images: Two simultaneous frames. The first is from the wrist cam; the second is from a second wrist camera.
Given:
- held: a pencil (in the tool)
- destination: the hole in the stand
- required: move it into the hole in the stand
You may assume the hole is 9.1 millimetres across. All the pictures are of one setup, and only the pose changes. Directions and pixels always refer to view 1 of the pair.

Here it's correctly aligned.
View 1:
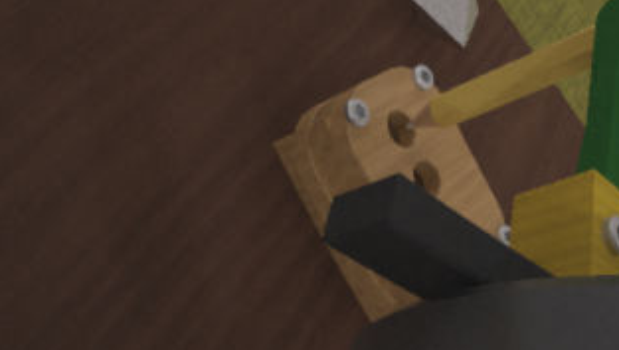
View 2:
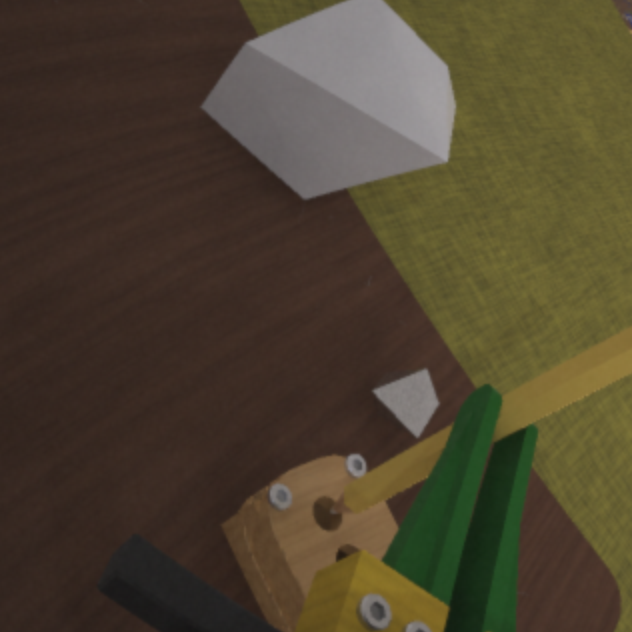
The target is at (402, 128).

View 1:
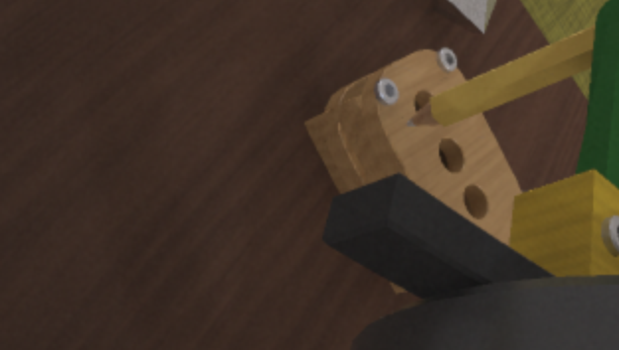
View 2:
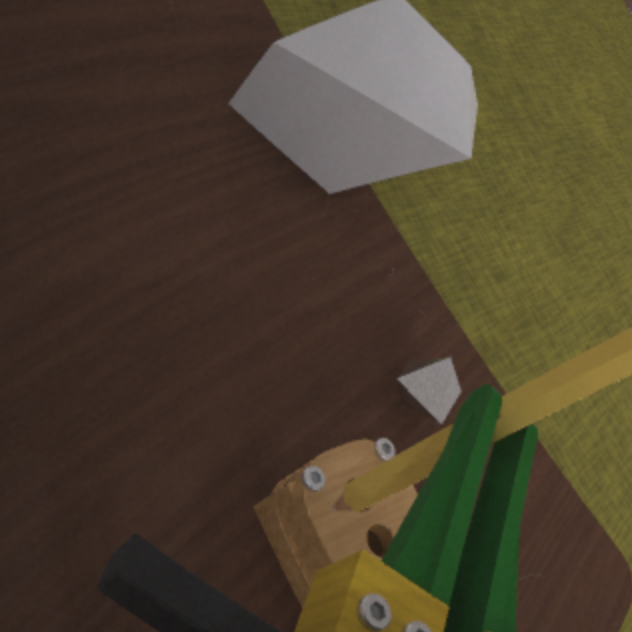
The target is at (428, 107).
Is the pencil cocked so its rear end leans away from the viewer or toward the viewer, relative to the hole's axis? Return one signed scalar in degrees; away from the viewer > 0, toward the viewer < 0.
0
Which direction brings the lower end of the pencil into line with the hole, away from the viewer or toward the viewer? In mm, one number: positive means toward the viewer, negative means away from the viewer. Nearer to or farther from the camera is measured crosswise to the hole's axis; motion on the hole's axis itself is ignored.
-11.3
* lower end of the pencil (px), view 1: (407, 124)
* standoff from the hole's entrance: 1.5 mm

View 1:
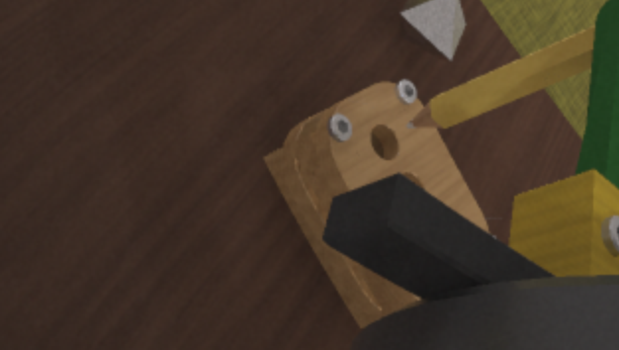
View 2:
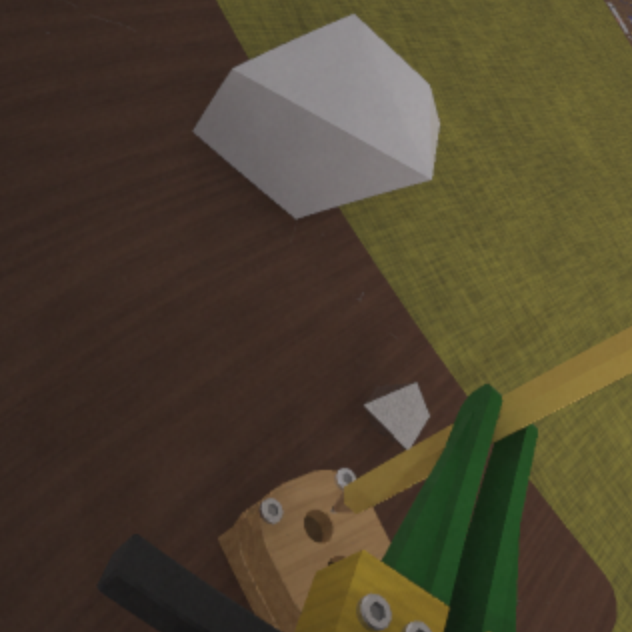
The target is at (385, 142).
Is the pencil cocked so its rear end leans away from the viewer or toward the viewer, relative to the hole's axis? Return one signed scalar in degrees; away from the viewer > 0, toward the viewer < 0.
1
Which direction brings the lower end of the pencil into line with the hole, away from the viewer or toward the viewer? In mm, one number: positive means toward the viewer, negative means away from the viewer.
-1.6
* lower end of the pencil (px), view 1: (407, 126)
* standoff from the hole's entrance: 10.2 mm

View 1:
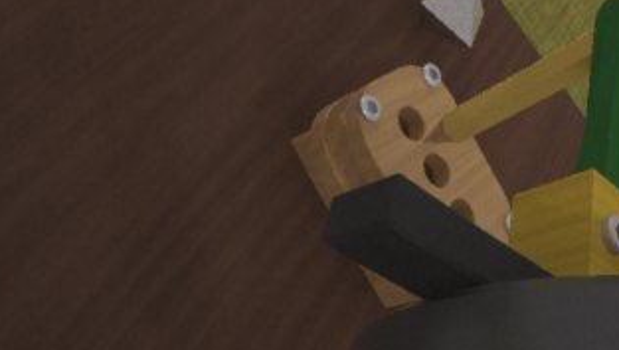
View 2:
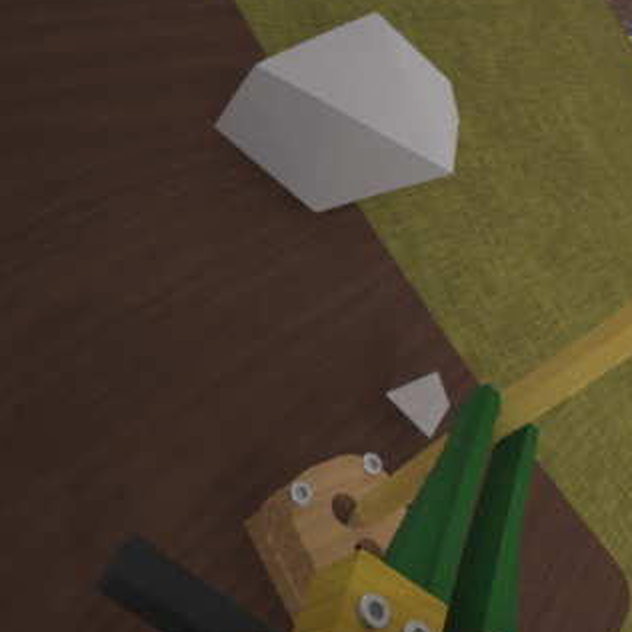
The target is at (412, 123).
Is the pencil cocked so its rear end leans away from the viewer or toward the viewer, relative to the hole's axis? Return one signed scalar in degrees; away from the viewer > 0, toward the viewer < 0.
-2
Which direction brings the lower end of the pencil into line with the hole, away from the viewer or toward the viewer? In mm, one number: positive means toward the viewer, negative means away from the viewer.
-7.5
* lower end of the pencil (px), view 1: (423, 143)
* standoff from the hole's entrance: 7.0 mm
